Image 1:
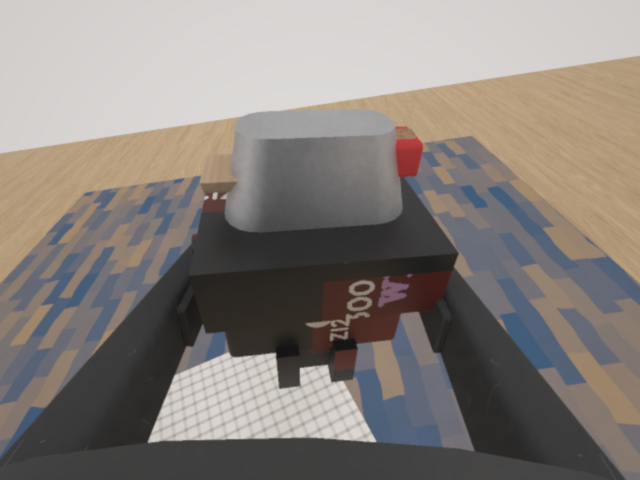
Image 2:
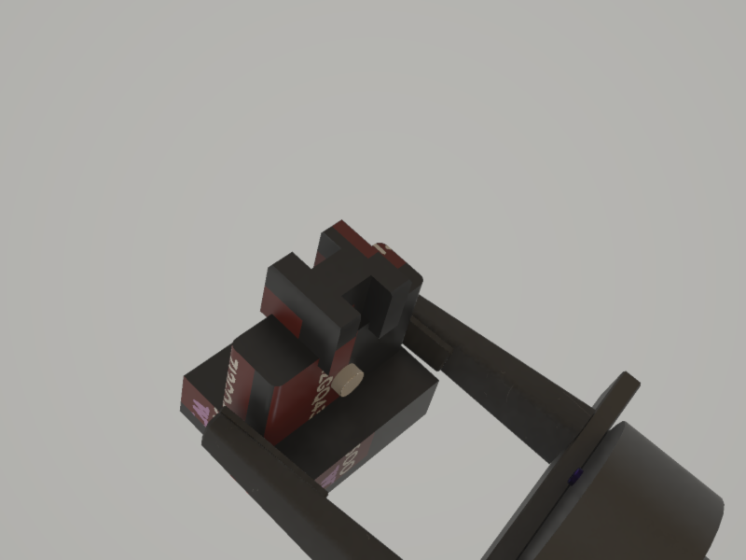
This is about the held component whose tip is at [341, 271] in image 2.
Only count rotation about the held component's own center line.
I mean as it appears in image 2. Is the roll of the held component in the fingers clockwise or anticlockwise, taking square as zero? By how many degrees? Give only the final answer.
clockwise, 9°
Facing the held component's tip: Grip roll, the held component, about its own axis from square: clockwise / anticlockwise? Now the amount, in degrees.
clockwise, 9°
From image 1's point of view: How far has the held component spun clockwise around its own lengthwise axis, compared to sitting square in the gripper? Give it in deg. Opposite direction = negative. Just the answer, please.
-9
